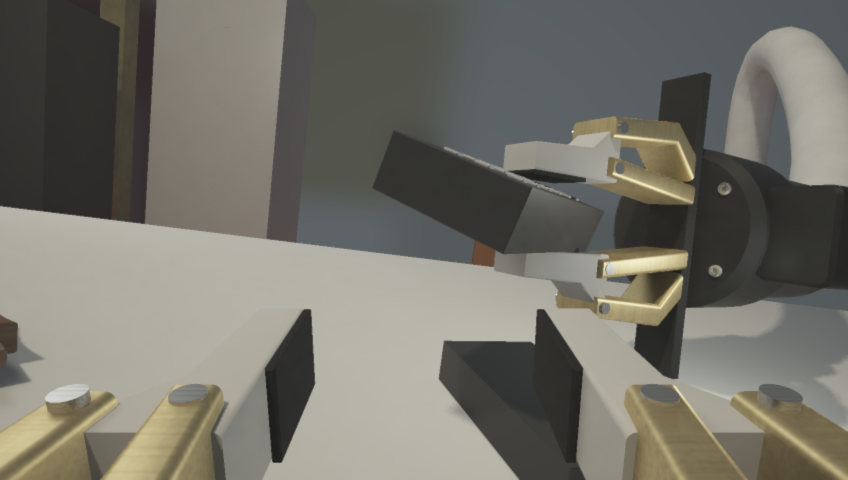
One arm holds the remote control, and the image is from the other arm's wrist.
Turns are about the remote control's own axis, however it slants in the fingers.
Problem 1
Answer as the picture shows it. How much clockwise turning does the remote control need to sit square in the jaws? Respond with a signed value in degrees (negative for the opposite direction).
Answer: -19

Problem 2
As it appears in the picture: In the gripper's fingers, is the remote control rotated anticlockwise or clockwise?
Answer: Clockwise

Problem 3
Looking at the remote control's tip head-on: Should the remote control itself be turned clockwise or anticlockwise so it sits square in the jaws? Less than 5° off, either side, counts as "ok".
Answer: Anticlockwise

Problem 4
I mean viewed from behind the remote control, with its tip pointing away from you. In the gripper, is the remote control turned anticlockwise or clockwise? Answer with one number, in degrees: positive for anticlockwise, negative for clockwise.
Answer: 19
